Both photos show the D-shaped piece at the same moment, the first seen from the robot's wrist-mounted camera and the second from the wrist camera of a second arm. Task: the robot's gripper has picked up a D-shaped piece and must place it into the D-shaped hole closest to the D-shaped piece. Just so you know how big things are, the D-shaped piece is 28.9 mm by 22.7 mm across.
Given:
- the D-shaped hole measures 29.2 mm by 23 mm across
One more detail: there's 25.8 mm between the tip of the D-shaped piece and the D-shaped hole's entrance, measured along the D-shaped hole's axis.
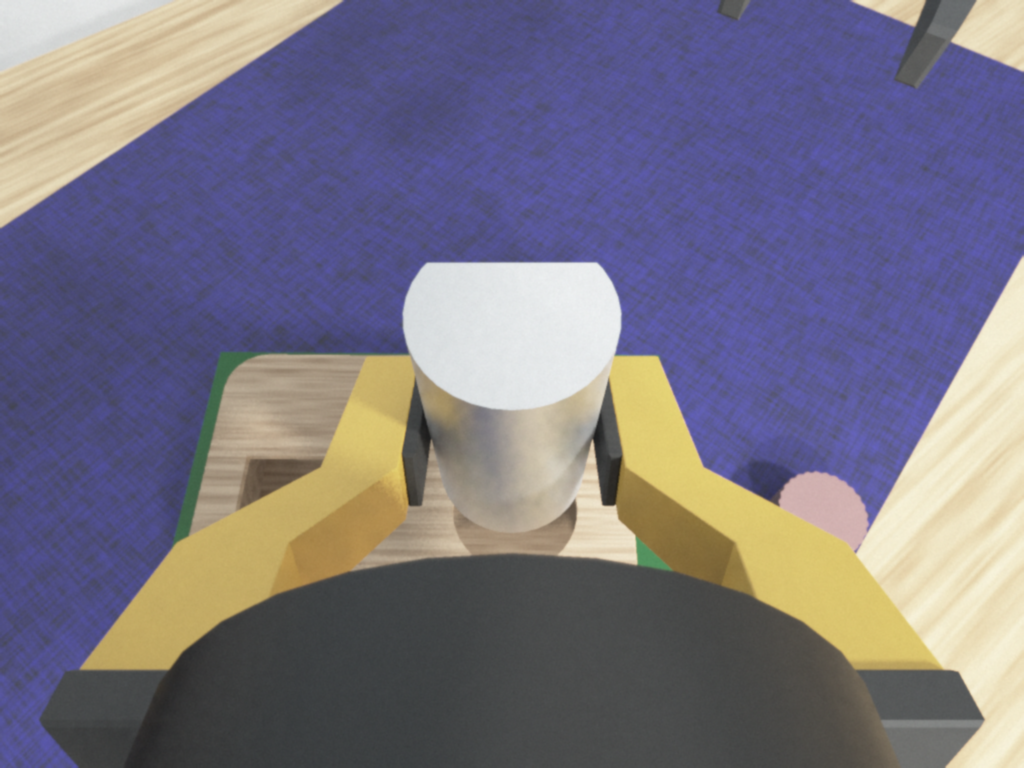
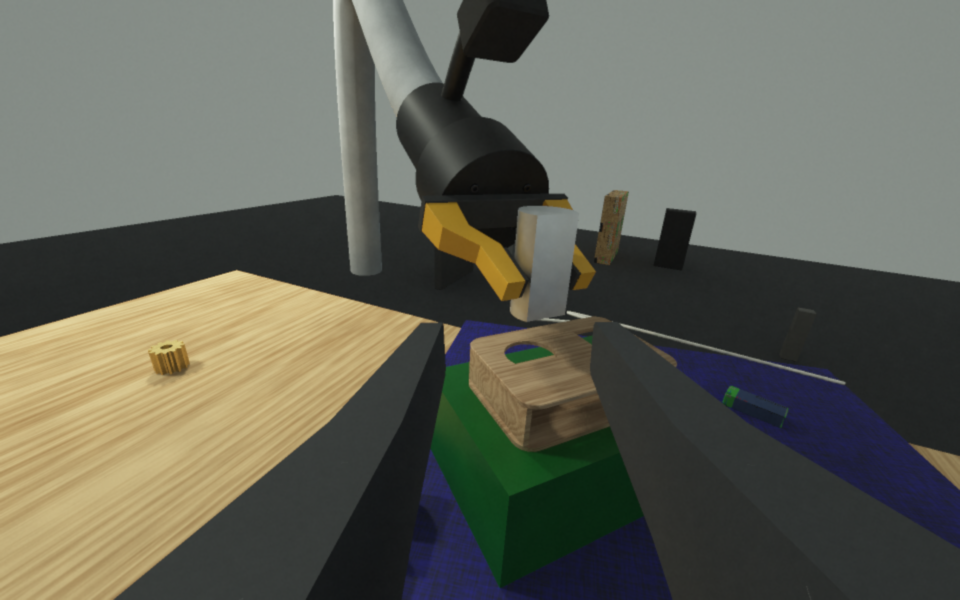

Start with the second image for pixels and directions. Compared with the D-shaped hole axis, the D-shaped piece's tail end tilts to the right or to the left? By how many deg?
0 degrees

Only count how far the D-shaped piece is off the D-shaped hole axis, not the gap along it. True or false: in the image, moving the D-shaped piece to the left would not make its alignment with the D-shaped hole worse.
True

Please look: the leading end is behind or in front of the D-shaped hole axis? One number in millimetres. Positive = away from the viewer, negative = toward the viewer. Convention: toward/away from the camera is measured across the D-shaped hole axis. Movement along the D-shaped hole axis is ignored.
-0.4

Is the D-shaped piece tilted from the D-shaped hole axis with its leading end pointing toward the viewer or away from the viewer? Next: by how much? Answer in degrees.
0 degrees
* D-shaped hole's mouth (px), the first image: (514, 508)
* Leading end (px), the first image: (512, 462)
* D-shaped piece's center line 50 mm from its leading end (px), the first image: (512, 323)
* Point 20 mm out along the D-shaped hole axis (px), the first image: (515, 477)
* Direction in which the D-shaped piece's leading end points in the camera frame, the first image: [0.00, 0.48, 0.88]
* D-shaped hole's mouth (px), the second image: (530, 353)
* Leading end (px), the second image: (537, 312)
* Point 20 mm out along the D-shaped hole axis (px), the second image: (533, 321)
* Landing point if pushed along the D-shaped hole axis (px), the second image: (532, 354)
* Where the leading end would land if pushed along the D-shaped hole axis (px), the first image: (512, 503)
